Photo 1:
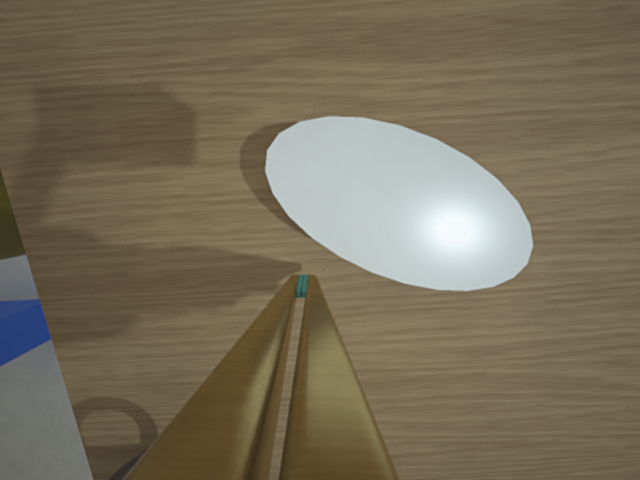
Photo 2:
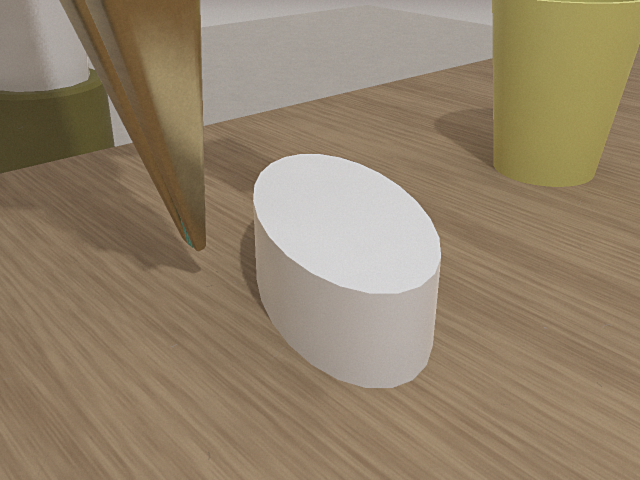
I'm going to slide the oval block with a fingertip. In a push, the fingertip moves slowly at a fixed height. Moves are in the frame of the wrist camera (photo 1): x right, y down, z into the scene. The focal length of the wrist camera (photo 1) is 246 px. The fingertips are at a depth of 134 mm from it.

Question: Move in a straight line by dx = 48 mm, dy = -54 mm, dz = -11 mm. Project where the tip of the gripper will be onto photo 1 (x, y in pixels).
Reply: (397, 172)

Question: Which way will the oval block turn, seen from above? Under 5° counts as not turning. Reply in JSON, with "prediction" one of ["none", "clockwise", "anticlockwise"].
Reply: {"prediction": "clockwise"}

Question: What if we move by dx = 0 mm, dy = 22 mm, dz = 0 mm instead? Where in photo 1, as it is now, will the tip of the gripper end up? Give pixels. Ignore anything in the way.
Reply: (303, 317)

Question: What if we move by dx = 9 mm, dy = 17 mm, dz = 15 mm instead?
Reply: (319, 301)

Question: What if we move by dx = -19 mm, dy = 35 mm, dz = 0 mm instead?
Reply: (268, 341)

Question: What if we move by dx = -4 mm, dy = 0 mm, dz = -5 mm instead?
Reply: (295, 278)

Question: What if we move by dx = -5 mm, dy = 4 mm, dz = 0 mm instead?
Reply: (294, 284)
